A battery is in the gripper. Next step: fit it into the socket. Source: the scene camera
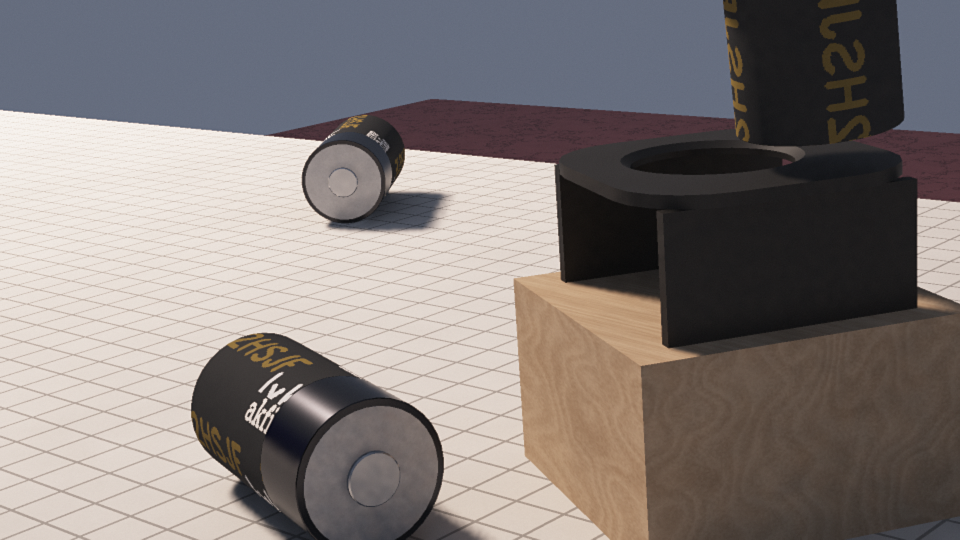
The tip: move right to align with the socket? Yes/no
No
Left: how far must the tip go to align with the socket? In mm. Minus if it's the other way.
21.7
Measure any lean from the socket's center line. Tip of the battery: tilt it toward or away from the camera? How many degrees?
Toward, 3°
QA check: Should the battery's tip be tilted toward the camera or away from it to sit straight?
The tip should be tilted 3° toward the camera.
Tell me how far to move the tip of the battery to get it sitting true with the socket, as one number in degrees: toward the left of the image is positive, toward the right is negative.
4°
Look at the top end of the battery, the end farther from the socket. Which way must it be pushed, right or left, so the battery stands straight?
Right
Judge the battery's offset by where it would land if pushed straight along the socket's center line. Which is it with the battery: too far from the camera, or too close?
Too close to the camera, 10.1 mm.
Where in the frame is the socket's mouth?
(711, 156)
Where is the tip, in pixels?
(819, 126)
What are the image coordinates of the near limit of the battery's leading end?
(823, 145)
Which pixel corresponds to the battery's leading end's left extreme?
(736, 135)
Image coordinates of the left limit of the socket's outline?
(630, 159)
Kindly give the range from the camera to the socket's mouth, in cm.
34.7 cm
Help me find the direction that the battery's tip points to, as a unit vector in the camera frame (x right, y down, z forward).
[0.14, 0.95, 0.28]
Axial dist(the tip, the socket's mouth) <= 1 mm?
No
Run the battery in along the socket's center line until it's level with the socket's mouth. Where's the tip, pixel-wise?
(820, 161)
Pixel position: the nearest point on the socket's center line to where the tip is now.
(710, 122)
